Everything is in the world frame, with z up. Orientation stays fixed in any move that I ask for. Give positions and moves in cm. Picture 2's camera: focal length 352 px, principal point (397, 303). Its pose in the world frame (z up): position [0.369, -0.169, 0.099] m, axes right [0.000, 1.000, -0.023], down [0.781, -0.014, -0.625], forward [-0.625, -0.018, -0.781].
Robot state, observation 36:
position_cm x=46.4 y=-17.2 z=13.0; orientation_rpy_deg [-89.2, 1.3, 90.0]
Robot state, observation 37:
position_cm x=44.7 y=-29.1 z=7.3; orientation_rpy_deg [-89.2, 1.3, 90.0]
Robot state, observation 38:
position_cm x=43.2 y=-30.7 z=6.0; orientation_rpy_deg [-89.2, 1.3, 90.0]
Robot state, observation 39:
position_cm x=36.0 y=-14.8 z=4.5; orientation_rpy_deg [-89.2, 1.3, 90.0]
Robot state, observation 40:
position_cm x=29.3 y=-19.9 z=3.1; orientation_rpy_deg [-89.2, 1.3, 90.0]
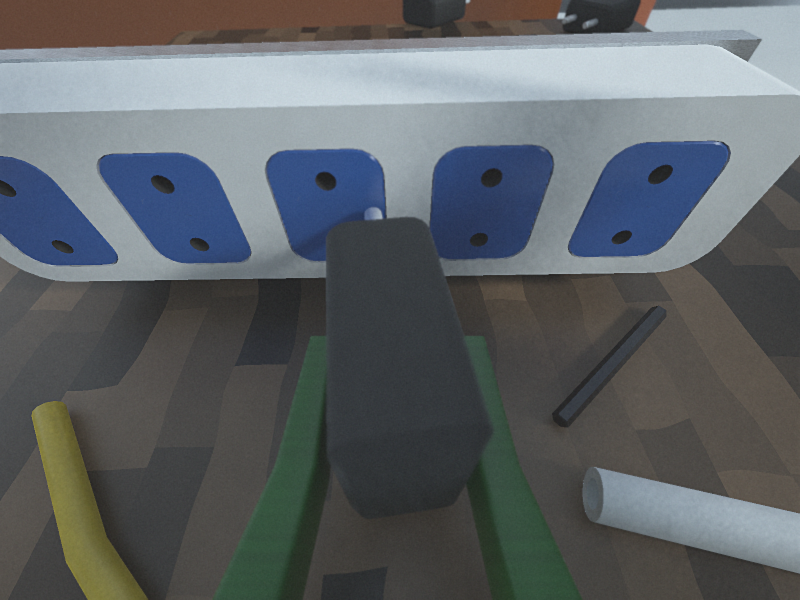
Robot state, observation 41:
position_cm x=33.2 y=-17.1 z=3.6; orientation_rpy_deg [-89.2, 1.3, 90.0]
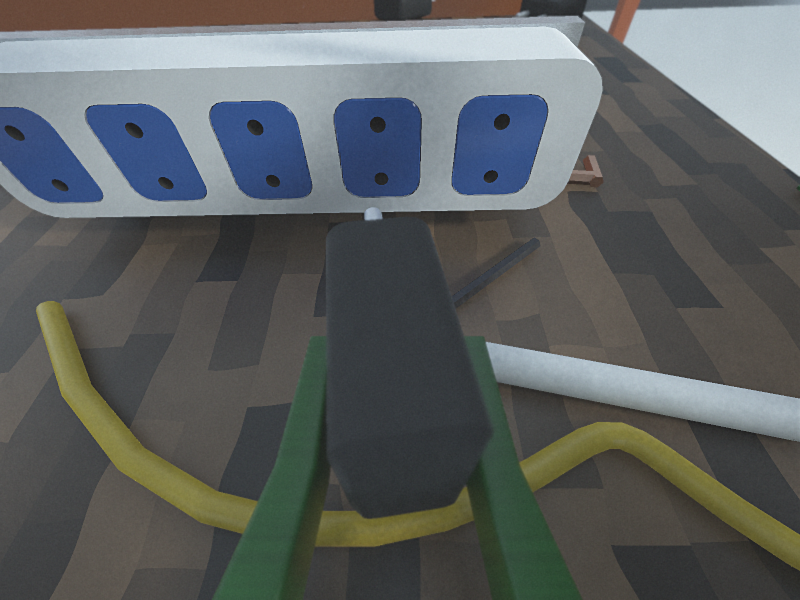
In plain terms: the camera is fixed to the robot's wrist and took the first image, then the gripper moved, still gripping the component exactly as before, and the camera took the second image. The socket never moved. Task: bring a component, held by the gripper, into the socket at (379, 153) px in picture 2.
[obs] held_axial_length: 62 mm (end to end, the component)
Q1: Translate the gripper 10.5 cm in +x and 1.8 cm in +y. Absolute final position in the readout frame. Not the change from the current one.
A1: x=43.7 y=-15.3 z=3.6
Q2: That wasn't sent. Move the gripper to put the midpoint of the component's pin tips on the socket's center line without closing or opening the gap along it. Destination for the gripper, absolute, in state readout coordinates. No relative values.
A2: x=33.2 y=-17.1 z=4.0
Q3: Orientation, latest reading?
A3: [-89.2, 1.3, 90.0]
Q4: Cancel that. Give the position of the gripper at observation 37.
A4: x=44.7 y=-29.1 z=7.3
